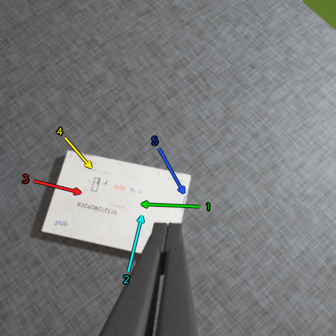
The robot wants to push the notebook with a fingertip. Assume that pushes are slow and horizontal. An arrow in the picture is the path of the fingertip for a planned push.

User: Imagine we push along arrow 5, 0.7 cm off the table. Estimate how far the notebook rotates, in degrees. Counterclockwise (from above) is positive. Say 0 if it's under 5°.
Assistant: -21

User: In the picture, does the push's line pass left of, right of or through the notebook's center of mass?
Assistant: Right of it

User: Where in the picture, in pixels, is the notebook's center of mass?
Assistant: (119, 203)
